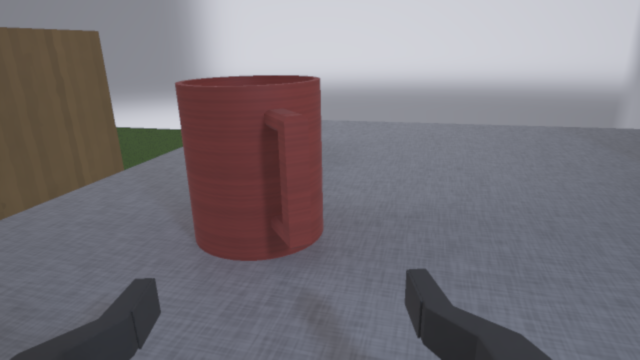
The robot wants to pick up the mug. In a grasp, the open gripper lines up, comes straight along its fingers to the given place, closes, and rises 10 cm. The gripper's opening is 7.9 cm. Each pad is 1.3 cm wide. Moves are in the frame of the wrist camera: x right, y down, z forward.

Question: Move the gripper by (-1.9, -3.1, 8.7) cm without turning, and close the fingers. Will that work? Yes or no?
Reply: Yes
